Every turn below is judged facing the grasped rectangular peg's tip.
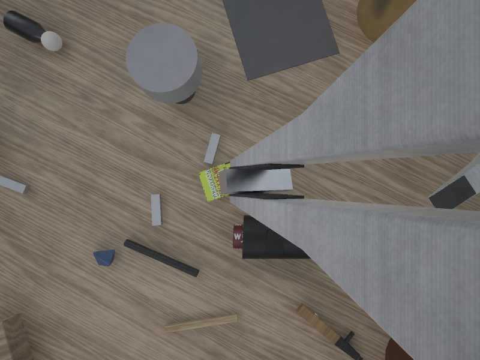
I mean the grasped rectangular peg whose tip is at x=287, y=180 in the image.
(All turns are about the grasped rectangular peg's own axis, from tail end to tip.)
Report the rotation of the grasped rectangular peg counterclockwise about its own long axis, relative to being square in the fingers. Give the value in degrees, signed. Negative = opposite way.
-11
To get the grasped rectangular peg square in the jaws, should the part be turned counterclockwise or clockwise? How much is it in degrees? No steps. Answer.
Counterclockwise, 11°
